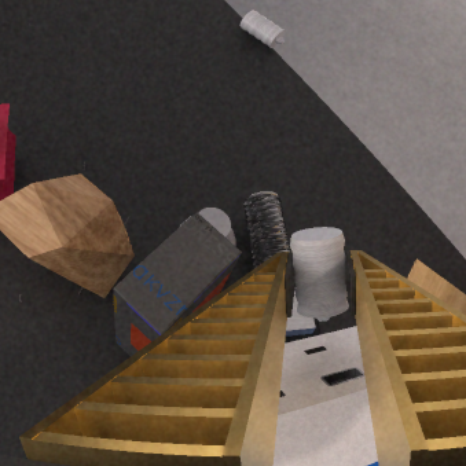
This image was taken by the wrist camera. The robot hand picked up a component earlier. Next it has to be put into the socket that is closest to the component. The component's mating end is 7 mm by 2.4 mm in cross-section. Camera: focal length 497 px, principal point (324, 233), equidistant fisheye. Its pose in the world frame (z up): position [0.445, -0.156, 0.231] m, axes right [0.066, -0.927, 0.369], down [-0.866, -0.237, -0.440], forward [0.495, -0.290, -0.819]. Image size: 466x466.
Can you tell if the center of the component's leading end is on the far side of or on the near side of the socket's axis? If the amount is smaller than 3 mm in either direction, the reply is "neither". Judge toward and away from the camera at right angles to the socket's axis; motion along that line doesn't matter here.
far side

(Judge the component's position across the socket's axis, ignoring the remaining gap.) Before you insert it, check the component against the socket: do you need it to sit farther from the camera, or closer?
Closer

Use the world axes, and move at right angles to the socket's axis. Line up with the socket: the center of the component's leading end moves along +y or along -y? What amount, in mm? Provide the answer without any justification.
+y, 3.9 mm

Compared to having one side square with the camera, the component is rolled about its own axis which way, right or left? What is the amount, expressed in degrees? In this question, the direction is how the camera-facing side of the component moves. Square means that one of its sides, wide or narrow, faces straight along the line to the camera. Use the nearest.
Can't tell exactly from this view: somewhere between 8 degrees left and 25 degrees right. A closer look or another angle would help.

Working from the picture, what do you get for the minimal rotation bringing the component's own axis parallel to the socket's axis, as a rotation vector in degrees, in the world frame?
[3, 1, -4]

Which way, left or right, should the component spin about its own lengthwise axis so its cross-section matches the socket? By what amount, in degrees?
Unclear from this view: probably between 8 degrees right and 41 degrees right. A closer look or another angle would help.

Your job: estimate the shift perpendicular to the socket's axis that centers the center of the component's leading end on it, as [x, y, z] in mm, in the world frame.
[-4.6, 3.9, 3.0]

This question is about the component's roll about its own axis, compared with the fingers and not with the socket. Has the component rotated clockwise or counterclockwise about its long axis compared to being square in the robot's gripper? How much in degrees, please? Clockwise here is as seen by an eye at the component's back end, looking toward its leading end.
Can't tell exactly from this view: probably between 18 degrees clockwise and 15 degrees counterclockwise. I'd look again from closer, or from another side.

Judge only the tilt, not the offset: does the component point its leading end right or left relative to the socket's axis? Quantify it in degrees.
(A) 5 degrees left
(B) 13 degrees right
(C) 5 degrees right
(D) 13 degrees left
C

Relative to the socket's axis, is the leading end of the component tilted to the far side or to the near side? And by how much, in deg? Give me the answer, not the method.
far side, 2 degrees
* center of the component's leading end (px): (323, 320)
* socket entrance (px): (315, 350)
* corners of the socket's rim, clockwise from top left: (304, 350), (322, 346), (326, 349), (307, 354)
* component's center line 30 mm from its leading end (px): (317, 242)
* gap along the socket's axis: 9.0 mm
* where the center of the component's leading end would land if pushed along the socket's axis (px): (323, 342)
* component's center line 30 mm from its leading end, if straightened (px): (325, 241)
